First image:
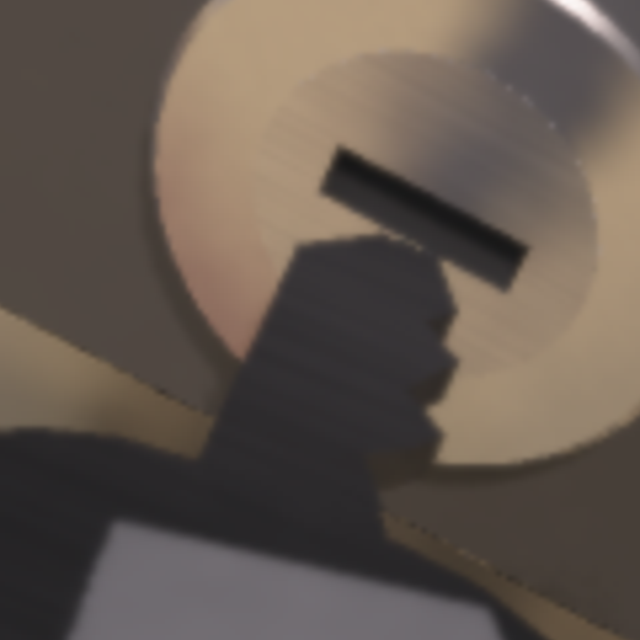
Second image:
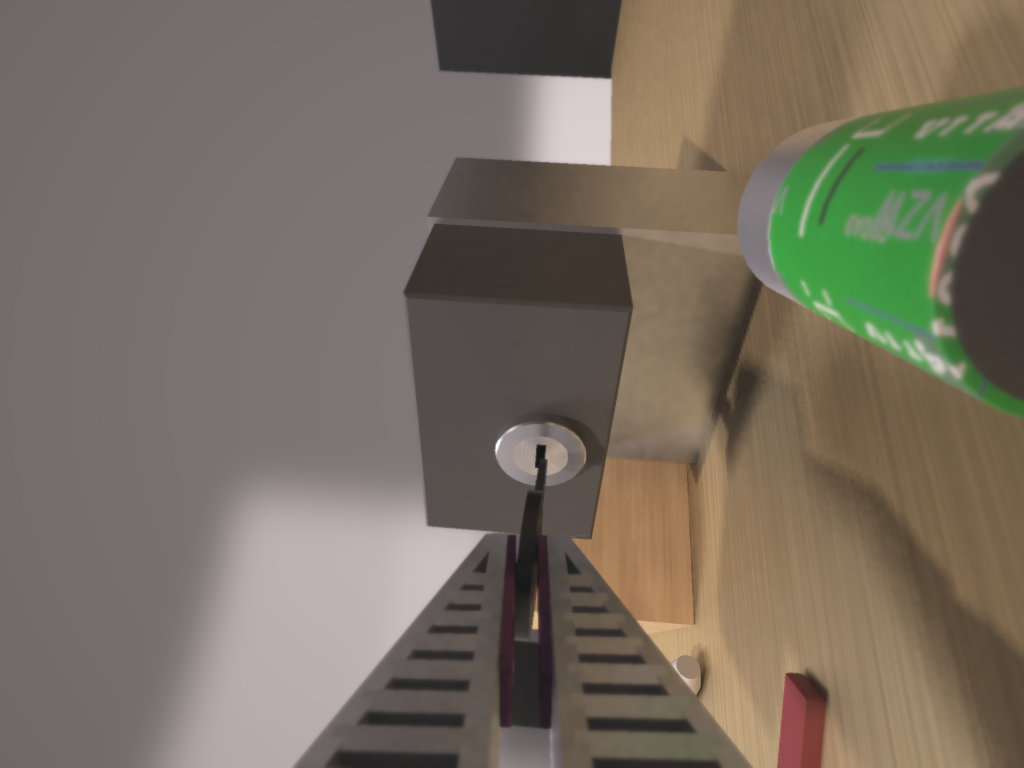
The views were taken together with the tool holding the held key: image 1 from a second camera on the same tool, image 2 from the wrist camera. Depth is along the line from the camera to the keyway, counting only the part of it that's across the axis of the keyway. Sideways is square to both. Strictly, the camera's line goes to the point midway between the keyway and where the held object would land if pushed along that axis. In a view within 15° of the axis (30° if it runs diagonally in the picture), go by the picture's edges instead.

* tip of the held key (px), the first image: x=402, y=264
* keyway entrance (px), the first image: x=423, y=219
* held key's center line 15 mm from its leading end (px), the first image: x=314, y=481
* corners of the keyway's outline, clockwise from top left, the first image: x=338, y=142, x=531, y=246, x=507, y=294, x=317, y=192
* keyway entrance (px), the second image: x=540, y=456
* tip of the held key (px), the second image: x=543, y=462
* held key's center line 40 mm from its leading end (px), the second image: x=524, y=600
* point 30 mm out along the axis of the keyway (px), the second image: x=534, y=561
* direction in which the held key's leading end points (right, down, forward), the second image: [0.13, -0.52, 0.84]
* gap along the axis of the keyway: 2.1 mm
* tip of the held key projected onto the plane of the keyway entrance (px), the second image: x=543, y=456
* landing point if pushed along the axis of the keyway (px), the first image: x=419, y=238

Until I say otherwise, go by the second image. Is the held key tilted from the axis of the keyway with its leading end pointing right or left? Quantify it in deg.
right, 3 degrees

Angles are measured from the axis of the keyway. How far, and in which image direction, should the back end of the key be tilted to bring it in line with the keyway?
3° to the right

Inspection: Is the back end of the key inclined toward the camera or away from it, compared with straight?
The back end is inclined 6° toward the camera.

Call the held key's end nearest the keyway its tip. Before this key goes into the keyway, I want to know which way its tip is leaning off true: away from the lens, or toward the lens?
Away from the lens

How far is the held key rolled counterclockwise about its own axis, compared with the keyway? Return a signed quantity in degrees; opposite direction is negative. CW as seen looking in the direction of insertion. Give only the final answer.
2

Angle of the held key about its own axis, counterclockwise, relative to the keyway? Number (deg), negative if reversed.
2

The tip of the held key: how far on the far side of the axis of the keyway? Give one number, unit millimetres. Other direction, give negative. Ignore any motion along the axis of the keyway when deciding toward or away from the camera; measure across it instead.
-0.1

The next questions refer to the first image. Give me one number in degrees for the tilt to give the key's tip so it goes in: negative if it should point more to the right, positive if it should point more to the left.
-6°
